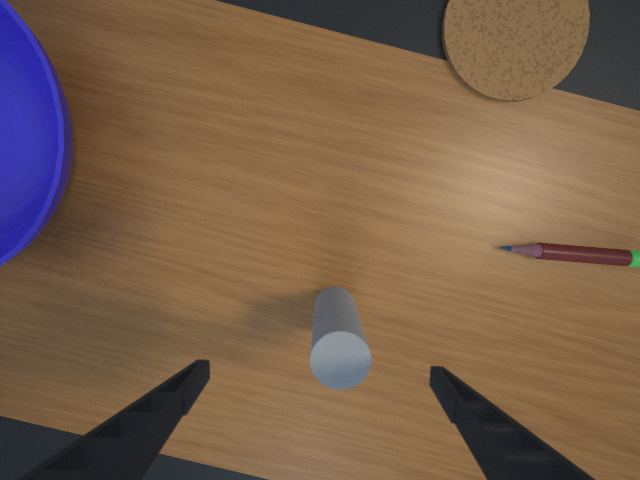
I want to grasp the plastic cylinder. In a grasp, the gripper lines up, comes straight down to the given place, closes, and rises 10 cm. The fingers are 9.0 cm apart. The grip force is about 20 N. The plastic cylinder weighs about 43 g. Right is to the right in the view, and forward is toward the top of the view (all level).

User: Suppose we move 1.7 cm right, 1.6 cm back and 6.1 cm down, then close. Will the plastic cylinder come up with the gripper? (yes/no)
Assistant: no
